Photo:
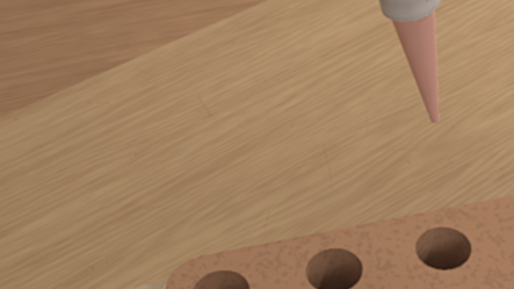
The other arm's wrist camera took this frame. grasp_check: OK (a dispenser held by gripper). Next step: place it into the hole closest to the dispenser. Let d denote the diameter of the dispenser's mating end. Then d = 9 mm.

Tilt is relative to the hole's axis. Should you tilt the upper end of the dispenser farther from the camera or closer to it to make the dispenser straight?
farther
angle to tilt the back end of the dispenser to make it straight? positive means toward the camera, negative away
-4°
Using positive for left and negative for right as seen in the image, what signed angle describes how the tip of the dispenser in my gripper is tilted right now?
-10°
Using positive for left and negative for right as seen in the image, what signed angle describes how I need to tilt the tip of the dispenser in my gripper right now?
10°
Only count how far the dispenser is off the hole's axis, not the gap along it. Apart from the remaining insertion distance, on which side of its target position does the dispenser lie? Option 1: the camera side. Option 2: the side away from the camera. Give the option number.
2
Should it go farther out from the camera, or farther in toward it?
Farther in toward the camera, 3.2 mm.
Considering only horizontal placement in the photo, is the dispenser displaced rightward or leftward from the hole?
It's displaced leftward.
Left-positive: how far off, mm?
3.7 mm
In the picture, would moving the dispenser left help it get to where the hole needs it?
No
